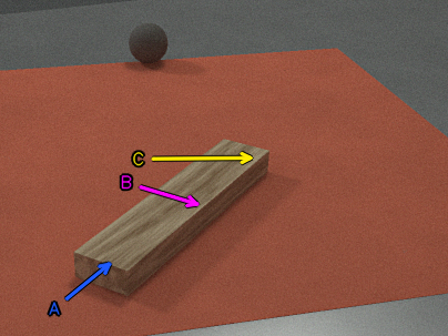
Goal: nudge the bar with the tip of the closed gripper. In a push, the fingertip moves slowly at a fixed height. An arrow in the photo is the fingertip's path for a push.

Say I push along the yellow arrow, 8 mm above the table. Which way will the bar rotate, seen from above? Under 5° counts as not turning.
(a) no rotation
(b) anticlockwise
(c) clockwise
c
